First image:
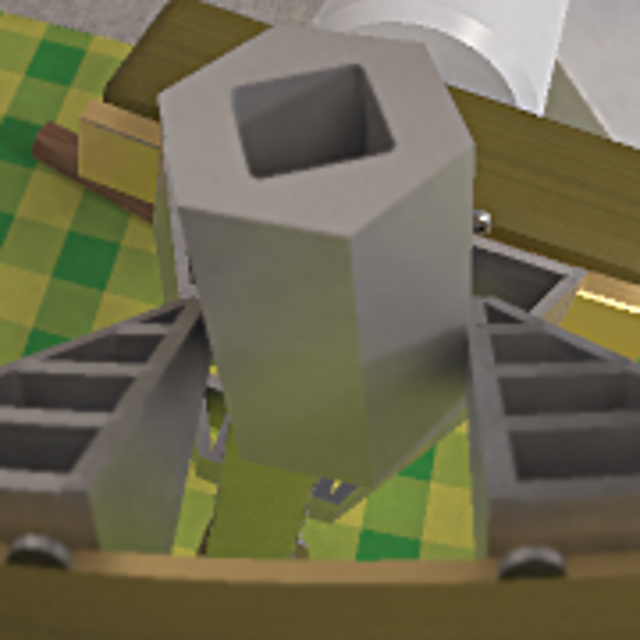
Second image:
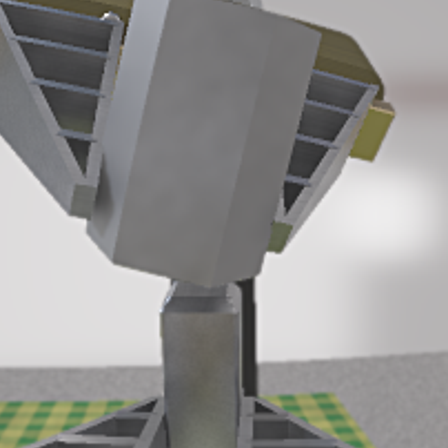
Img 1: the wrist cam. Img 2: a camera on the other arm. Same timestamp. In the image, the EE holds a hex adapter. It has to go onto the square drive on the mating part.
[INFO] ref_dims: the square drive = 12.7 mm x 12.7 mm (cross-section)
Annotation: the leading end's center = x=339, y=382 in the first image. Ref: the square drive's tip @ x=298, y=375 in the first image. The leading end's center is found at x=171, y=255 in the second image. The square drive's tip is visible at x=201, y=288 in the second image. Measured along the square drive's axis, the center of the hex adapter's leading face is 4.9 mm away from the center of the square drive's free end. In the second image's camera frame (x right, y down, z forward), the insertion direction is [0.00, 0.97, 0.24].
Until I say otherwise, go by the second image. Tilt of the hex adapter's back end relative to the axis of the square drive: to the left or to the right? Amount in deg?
right, 14°

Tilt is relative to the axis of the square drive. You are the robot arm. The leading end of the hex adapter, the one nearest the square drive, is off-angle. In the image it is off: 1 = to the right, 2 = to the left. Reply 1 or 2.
2

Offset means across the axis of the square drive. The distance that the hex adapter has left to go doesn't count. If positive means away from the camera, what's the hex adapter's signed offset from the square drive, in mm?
+2.9 mm

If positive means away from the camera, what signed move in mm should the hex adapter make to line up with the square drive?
-2.9 mm

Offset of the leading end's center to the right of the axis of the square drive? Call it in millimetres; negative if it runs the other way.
-4.7

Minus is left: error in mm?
-4.7 mm

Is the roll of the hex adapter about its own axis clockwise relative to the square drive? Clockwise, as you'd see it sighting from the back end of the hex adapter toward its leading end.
no

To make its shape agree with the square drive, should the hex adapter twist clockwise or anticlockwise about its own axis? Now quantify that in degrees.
clockwise, 30°
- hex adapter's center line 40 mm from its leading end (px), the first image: x=310, y=125
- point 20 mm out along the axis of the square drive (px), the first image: x=324, y=276
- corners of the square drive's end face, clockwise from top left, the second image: x=173, y=278, x=234, y=279, x=231, y=298, x=165, y=298
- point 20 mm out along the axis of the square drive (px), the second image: x=198, y=166
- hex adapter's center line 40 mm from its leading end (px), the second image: x=227, y=15
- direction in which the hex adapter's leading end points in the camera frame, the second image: [-0.24, 0.94, 0.22]
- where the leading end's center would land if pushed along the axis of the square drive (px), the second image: x=172, y=283
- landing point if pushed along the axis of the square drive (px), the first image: x=332, y=404

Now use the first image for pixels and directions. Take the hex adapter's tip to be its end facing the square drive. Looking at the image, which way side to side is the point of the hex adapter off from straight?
Right

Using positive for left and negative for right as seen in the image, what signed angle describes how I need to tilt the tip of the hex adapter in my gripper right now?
14°

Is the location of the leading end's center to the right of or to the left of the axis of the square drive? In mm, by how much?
right, 4.9 mm

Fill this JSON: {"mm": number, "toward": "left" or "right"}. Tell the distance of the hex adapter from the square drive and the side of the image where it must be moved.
{"mm": 4.9, "toward": "left"}
